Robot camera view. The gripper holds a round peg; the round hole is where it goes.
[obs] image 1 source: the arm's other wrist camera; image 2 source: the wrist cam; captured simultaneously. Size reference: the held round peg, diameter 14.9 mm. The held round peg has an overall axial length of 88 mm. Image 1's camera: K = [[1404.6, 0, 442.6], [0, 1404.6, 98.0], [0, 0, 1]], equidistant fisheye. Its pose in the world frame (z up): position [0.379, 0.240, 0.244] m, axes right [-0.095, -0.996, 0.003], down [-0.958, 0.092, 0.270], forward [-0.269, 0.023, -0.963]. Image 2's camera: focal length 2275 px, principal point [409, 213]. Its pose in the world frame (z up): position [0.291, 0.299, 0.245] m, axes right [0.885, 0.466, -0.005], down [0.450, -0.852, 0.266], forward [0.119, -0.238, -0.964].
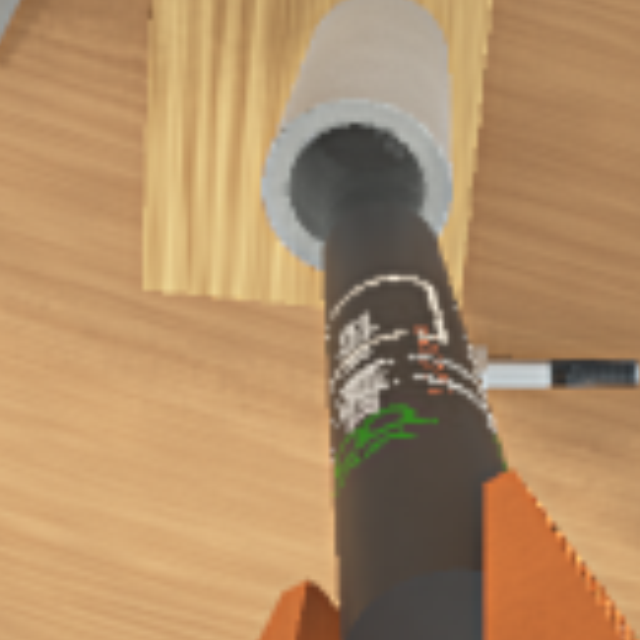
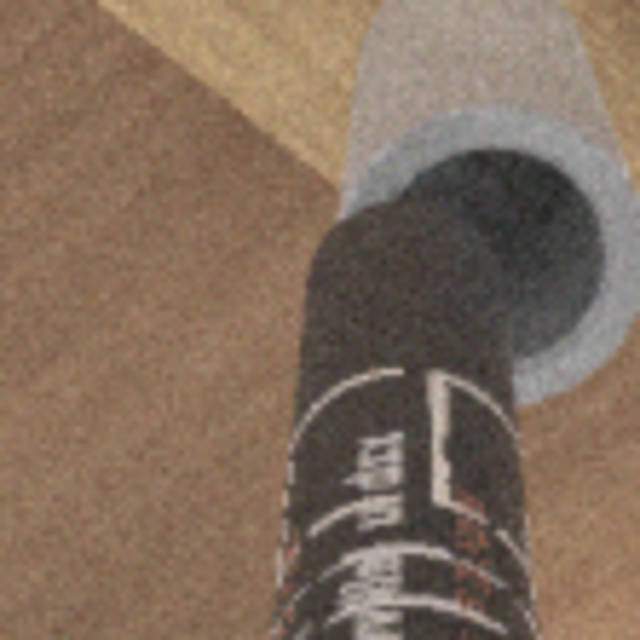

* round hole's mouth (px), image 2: [492, 260]
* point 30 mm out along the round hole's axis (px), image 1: [341, 283]
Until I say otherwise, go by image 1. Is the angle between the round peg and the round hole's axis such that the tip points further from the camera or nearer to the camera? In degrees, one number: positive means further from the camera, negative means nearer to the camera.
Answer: 5
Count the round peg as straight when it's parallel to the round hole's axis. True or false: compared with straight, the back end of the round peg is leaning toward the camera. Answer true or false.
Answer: true
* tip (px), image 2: [405, 291]
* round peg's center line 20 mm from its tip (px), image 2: [405, 413]
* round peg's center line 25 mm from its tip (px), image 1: [393, 331]
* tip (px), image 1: [381, 259]
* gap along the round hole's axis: 8.8 mm
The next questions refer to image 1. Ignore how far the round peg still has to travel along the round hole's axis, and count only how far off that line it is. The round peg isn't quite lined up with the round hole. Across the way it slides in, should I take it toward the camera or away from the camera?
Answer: toward
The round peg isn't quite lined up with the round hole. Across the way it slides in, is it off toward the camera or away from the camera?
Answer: away
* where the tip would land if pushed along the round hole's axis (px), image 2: [406, 257]
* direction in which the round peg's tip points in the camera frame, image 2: [0.00, -0.38, 0.93]
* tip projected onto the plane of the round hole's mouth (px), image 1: [384, 233]
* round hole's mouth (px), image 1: [356, 191]
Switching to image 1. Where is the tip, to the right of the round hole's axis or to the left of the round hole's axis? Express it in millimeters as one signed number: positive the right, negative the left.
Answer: 4.3
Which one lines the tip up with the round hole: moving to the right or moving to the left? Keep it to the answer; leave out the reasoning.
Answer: left
